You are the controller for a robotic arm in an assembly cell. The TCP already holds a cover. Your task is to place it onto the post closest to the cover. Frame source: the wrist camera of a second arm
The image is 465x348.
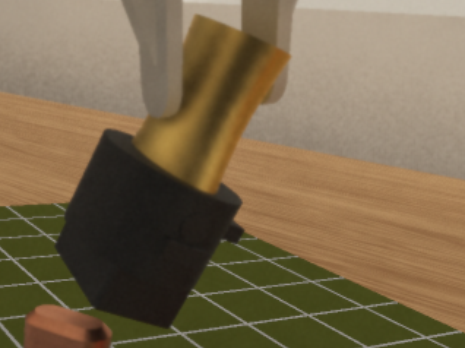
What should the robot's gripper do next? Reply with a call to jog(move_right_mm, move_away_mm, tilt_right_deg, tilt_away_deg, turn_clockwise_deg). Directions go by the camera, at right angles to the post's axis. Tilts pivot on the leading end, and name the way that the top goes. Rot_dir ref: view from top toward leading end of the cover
jog(-6.7, -2.7, -21, -1, -40)
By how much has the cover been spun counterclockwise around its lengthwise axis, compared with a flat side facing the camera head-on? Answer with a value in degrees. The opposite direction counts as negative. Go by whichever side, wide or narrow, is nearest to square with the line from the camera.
32
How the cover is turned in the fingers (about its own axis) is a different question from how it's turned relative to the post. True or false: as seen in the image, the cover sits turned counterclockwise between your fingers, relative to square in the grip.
False
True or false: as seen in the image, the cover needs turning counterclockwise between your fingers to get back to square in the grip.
True
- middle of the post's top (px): [68, 316]
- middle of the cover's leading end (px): [108, 286]
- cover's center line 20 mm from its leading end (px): [160, 187]
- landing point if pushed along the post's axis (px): [105, 313]
